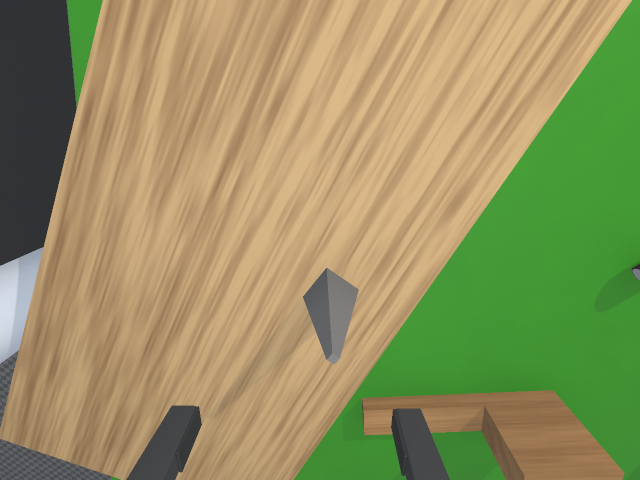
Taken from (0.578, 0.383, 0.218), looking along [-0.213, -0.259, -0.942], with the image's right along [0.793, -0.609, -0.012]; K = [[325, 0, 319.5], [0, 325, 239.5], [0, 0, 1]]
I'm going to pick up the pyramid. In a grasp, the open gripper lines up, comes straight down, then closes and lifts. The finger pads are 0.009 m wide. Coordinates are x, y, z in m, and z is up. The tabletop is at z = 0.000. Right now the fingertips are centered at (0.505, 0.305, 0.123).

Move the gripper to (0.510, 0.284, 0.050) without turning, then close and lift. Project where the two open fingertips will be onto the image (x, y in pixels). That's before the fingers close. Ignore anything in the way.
(272, 331) and (392, 332)

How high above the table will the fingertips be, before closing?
0.050 m

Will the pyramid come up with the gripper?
Yes

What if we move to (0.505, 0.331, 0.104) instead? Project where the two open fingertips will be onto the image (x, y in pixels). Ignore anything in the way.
(173, 338) and (348, 340)

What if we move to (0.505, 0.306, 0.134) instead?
(186, 438) and (395, 441)

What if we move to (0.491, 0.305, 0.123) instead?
(174, 431) and (360, 434)
